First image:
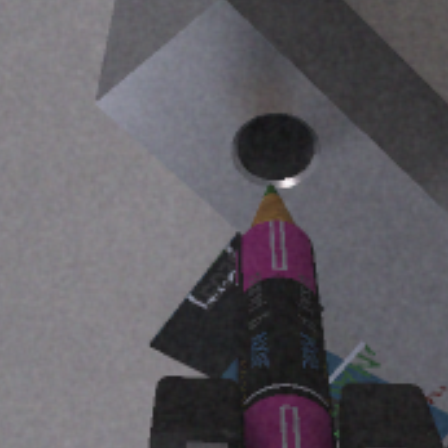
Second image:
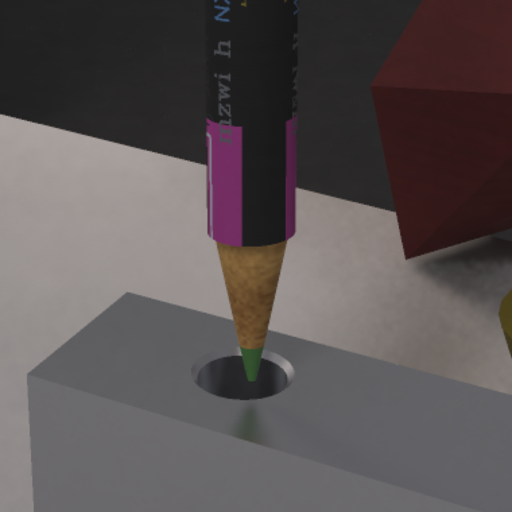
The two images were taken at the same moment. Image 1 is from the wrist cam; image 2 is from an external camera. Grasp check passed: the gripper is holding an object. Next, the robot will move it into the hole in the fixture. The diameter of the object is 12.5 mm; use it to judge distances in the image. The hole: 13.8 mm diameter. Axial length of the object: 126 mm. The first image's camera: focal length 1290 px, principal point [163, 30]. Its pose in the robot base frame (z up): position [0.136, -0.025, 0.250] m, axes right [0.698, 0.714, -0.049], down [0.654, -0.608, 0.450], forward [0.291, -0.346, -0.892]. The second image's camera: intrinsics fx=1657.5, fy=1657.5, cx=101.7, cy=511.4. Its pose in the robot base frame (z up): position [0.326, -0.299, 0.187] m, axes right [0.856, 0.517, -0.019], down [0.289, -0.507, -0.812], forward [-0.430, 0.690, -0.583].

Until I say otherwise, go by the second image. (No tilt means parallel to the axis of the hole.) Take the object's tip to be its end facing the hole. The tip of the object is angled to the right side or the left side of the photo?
It is angled to the right side.
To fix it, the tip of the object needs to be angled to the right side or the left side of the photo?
It needs to be angled to the left side.
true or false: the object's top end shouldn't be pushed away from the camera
true
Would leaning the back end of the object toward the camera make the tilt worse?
No
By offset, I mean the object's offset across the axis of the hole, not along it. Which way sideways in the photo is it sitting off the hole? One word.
right
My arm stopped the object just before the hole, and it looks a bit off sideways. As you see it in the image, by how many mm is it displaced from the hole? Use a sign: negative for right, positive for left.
-1.4 mm
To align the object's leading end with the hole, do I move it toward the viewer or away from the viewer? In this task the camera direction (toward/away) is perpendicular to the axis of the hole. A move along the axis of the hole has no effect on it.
away
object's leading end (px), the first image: [270, 187]
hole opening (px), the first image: [275, 151]
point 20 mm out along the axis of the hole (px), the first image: [279, 216]
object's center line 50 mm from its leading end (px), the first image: [281, 351]
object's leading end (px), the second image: [251, 379]
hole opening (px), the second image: [242, 372]
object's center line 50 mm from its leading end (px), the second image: [251, 40]
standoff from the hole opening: 0.24 cm
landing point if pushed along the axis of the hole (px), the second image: [251, 393]
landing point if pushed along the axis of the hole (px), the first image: [270, 180]
